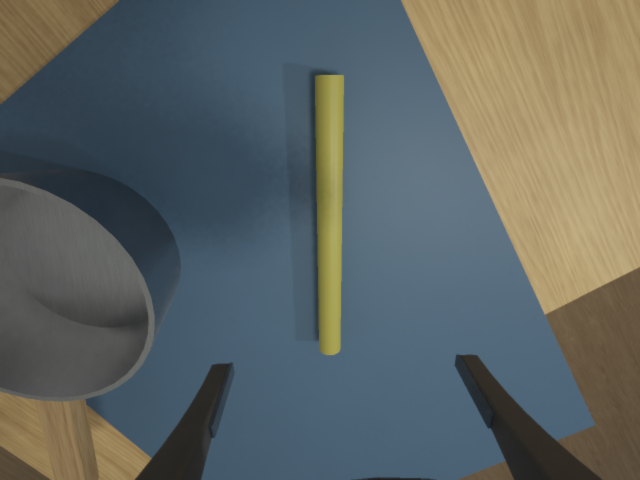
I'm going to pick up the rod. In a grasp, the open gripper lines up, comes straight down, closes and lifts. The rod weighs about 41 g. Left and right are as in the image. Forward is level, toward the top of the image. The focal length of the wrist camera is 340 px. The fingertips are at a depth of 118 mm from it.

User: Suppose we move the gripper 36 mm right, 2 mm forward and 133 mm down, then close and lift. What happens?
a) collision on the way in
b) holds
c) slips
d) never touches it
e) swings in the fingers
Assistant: a
